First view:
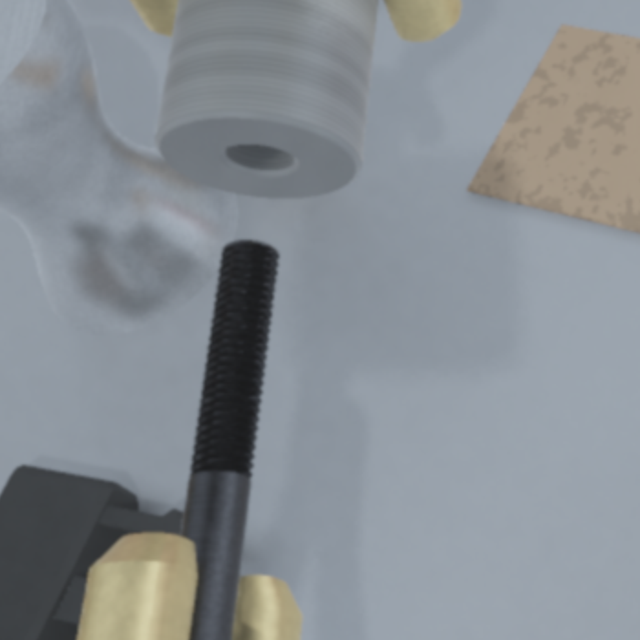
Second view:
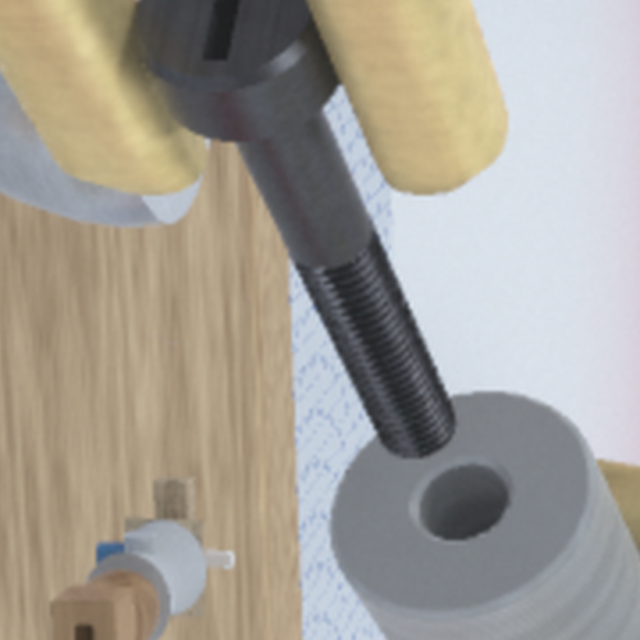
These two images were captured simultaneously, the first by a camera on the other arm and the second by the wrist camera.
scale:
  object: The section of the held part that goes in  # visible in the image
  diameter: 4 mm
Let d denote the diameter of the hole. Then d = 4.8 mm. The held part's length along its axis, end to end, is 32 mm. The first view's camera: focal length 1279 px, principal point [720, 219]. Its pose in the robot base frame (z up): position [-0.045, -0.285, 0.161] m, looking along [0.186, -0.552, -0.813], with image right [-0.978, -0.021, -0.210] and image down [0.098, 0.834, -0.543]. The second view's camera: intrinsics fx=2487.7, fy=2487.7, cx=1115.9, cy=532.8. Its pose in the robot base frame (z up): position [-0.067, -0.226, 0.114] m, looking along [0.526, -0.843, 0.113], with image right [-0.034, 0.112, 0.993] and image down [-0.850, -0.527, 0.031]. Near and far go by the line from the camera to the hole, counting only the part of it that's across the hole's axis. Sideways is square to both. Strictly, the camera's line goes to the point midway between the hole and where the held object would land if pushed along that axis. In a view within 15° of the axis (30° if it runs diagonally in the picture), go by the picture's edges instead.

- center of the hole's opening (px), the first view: [259, 161]
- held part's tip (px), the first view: [251, 251]
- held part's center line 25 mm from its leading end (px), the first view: [202, 611]
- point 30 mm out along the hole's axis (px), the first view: [202, 583]
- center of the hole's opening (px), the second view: [461, 498]
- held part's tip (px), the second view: [418, 427]
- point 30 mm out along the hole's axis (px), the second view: [251, 122]
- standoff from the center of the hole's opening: 7.1 mm
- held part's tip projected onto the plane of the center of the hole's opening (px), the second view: [460, 503]
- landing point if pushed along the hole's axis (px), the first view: [263, 160]
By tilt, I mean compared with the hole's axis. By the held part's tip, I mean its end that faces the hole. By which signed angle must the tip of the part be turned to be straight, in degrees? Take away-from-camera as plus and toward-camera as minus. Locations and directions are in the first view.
-6°
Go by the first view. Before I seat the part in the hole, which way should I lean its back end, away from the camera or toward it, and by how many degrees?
Away from the camera, by 6 degrees.
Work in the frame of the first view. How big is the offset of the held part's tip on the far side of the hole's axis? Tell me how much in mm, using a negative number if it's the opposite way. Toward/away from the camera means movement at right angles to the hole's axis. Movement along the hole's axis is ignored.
-0.2
